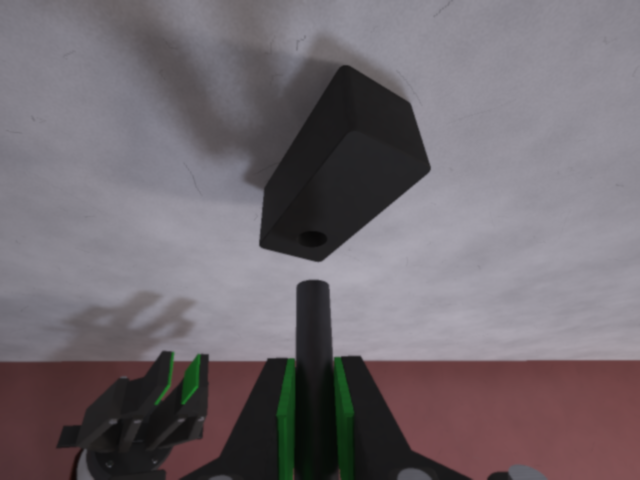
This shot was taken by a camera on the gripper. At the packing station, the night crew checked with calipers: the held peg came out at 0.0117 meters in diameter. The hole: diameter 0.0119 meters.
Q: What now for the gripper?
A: It's lined up and straight, so slide it straight in.
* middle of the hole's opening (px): (312, 239)
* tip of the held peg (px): (312, 286)
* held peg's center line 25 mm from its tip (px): (314, 361)
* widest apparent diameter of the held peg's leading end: 33 px
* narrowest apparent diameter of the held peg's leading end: 14 px
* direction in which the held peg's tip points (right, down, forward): [-0.03, -0.84, 0.54]
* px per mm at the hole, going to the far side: 1.4
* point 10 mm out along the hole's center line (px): (312, 262)
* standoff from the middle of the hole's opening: 19.6 mm
